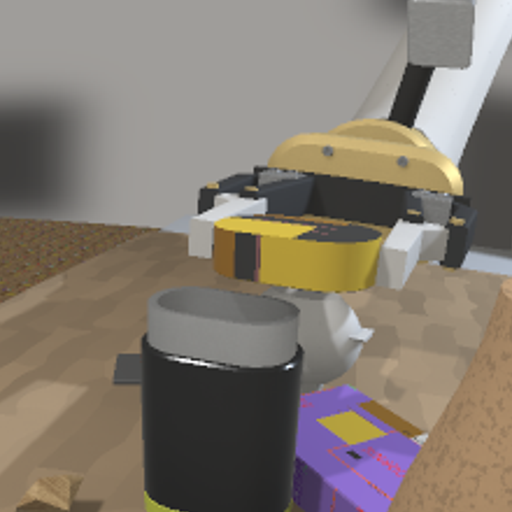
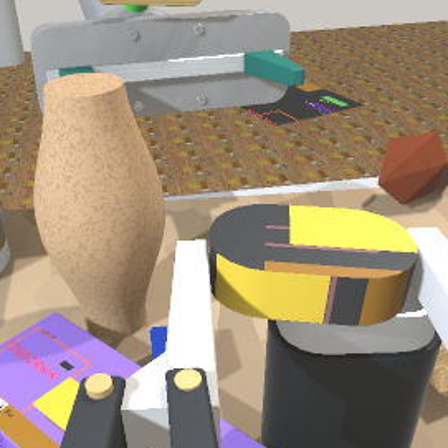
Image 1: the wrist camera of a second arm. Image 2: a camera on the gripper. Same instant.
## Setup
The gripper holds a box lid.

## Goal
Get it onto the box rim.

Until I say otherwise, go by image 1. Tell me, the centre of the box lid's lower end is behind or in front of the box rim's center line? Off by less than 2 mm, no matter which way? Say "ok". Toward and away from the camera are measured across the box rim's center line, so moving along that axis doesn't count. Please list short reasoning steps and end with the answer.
Image 1: lower end at [294, 272], box rim at [223, 304]
Image 2: lower end at [304, 283], box rim at [359, 287]
Let g be the gap along the axis, d the offset away from image 1's camera, and s the offset to the right in image 1
s ≈ 19.5 mm
In image 1 it looks 9.9 mm out along the axis: 0.95 g + 0.31 d - 0.02 s = 9.9
In image 2 it looks -1.2 mm out along the axis: 0.82 g - 0.46 d - 0.33 s = -1.2
Solving: g = 9.2 mm, d = 5.0 mm
Final answer: behind
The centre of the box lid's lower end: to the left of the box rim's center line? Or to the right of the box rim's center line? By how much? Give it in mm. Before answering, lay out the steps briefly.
Lower end at [294, 272], box rim at [223, 304]
Gap along the axis ≈ 9.2 mm
Pushed straight on, it lands at [292, 303]
Its miss has a component of 68.8 px to the right
Scale that way ≈ 3.53 px/mm
Offset = 68.8 / 3.53 = 19.5 mm
Final answer: right, 19.5 mm
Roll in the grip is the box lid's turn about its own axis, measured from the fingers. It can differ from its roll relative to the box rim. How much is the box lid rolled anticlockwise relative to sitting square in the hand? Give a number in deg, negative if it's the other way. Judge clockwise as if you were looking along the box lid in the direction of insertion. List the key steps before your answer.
Across its lower end, its midline runs from [221, 262] to [375, 285]
Square in the fingers, that would run from [216, 264] to [377, 282]
So it's rolled about 8° clockwise
Final answer: -8
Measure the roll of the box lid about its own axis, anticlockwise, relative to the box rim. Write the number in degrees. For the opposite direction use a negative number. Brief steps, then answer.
Across its lower end, its midline runs from [221, 262] to [375, 285]
Matched to the box rim, that would run from [216, 264] to [377, 282]
So it's rolled about 8° clockwise
Final answer: -8
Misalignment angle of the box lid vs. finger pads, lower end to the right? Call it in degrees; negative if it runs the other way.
3
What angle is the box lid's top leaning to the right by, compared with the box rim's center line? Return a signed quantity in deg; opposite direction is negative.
-2
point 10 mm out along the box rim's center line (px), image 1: [224, 269]
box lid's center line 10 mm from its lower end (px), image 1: [296, 238]
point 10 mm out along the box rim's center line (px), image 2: [364, 255]
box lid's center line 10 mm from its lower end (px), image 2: [308, 248]
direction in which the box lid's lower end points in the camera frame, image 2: [0.01, 0.81, 0.58]
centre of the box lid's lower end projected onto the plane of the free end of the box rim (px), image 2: [300, 312]
